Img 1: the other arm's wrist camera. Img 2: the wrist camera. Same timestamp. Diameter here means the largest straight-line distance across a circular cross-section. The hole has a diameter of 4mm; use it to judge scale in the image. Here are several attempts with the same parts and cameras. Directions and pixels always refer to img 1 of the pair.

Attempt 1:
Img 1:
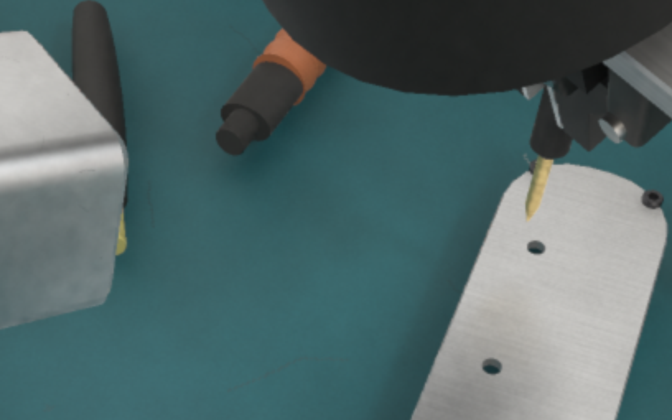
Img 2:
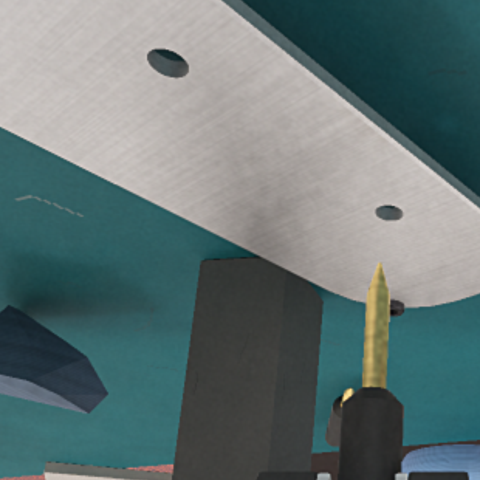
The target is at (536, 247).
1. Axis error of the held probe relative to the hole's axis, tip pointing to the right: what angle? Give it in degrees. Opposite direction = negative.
-2
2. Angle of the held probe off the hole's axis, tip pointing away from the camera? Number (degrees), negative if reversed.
-2
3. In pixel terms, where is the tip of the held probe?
(527, 221)
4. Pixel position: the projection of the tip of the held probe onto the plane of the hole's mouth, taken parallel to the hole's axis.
(519, 257)
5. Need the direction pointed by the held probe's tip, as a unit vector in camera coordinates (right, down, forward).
[-0.09, 0.56, 0.83]
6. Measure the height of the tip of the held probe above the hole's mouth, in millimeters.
10.3

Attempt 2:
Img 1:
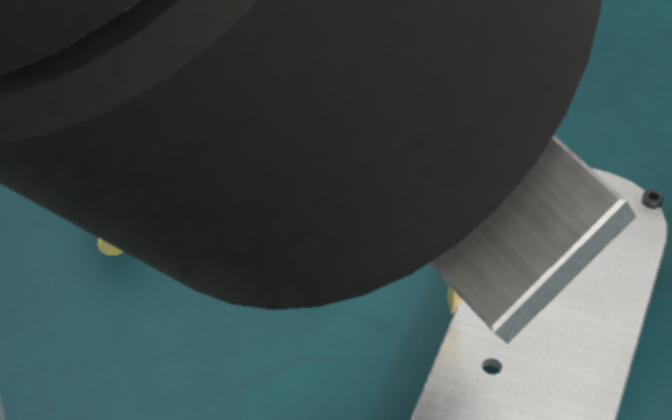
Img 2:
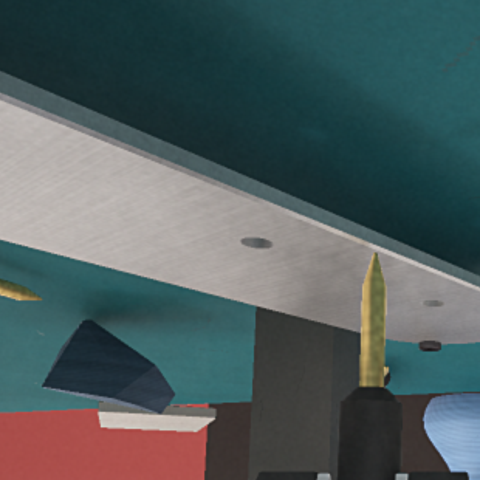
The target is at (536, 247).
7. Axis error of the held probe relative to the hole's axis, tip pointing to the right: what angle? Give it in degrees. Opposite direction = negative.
0
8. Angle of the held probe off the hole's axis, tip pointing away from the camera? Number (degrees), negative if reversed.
0
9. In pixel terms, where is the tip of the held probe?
(451, 313)
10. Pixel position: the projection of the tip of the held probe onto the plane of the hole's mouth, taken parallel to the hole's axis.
(451, 315)
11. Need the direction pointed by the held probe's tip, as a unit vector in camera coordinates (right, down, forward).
[-0.04, 0.53, 0.85]
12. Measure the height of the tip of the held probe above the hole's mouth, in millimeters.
0.7

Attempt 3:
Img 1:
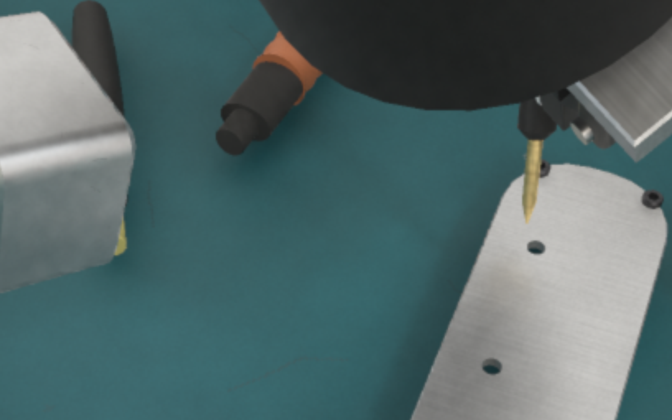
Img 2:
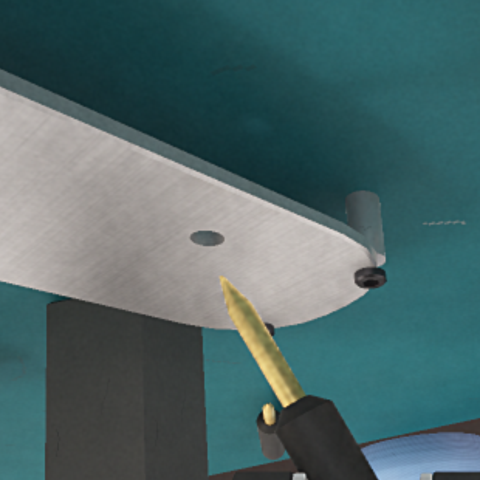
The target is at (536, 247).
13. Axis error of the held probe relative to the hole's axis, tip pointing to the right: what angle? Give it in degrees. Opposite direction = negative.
+7
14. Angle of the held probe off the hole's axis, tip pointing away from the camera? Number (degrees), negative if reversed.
-26
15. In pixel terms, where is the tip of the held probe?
(526, 223)
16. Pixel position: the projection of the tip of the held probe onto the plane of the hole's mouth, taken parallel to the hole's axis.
(521, 245)
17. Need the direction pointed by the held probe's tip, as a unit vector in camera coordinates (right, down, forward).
[-0.03, 0.86, 0.51]
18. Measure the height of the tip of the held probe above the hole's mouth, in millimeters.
6.3

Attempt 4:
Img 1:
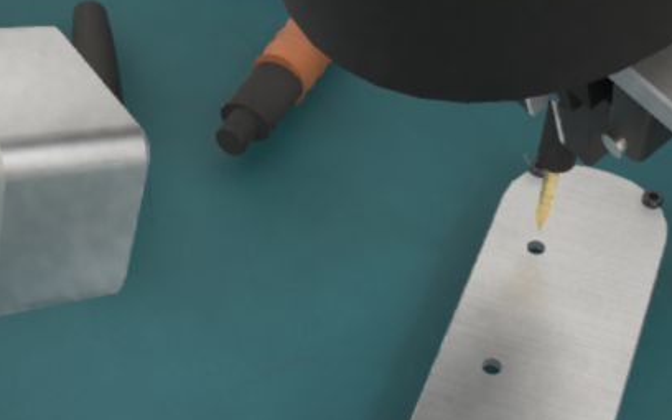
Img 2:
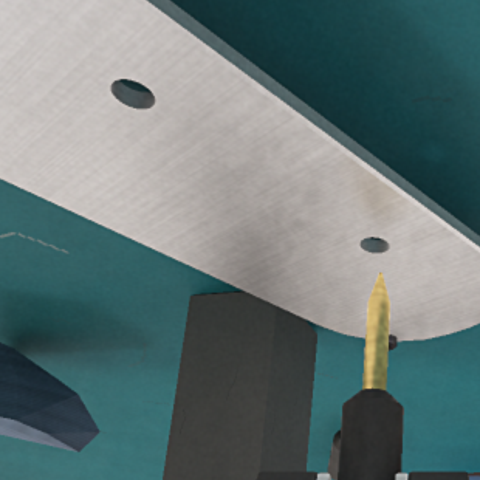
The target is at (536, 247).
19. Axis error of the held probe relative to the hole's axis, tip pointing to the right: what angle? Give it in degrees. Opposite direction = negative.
0
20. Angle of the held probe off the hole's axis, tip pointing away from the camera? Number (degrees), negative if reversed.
0
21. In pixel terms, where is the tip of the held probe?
(538, 230)
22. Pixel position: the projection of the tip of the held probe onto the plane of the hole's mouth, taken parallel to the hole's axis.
(535, 243)
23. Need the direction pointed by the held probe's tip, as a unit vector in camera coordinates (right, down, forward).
[-0.04, 0.53, 0.85]
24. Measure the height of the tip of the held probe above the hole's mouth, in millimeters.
3.9
